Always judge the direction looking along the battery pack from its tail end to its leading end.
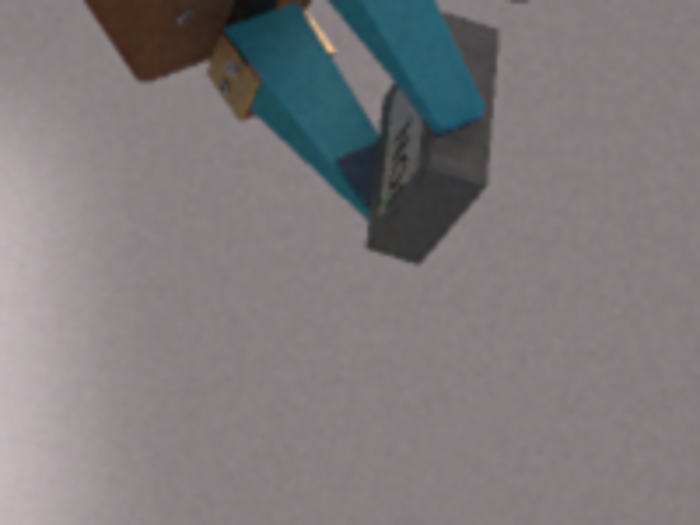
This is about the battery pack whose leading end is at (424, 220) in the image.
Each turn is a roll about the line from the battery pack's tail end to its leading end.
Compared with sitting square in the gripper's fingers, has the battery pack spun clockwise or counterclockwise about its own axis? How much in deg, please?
5 degrees counterclockwise
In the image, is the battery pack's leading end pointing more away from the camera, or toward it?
toward
